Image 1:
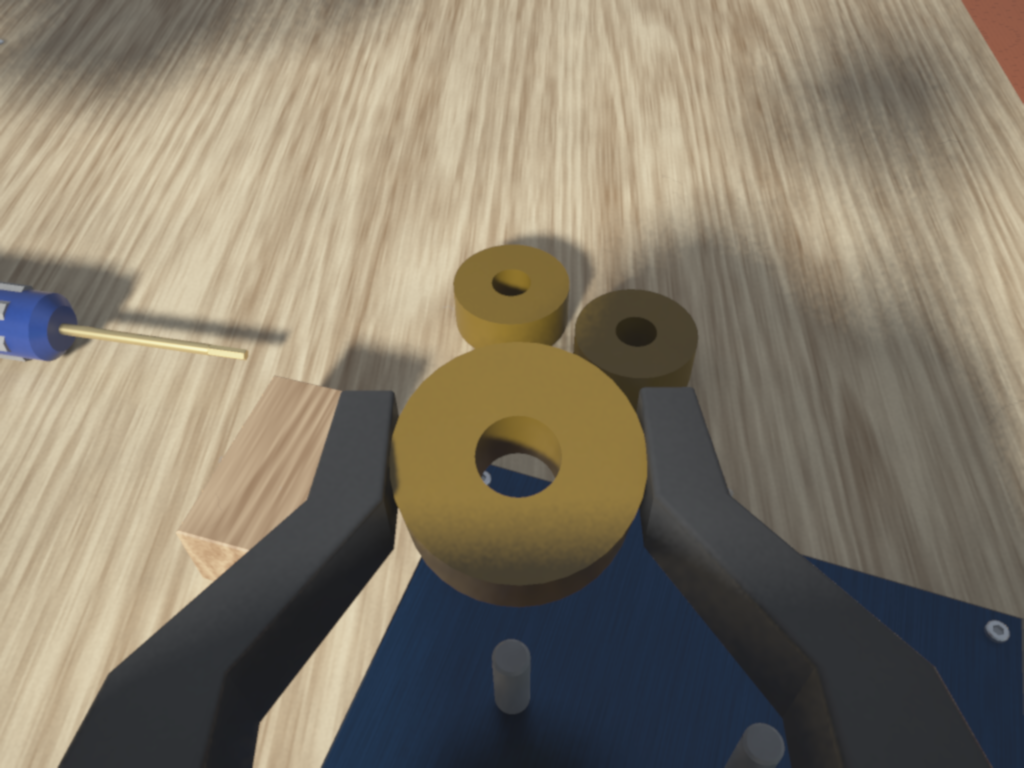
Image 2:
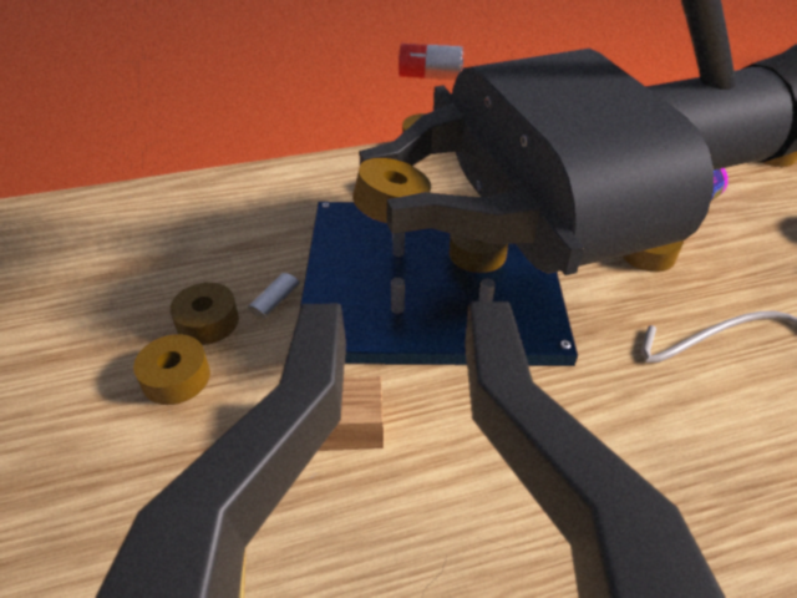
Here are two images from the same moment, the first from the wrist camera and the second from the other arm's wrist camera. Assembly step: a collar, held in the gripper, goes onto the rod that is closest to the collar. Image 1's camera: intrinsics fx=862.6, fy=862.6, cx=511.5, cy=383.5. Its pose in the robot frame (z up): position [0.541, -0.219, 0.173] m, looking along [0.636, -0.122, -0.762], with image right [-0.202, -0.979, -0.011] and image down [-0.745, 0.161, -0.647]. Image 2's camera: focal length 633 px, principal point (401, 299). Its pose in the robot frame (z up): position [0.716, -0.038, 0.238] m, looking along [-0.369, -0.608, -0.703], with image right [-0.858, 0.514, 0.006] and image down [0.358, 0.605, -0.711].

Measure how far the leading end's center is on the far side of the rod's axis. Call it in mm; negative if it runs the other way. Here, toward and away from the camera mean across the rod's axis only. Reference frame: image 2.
0
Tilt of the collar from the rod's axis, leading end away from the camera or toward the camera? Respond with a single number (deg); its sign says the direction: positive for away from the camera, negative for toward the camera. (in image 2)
-5
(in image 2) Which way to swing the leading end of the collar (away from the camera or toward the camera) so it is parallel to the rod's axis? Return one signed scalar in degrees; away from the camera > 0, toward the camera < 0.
+5
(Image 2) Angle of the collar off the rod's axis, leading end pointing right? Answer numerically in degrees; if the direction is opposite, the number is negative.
-14
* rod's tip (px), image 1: (511, 656)
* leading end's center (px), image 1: (518, 490)
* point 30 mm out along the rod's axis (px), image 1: (508, 573)
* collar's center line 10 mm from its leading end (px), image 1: (518, 465)
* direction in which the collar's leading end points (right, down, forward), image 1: [0.00, 0.42, 0.91]
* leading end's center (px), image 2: (387, 204)
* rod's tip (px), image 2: (397, 281)
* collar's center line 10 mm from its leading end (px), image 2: (393, 184)
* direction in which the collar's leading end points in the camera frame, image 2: [-0.25, 0.75, 0.61]
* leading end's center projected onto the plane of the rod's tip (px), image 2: (388, 281)
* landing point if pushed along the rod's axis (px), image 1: (519, 633)
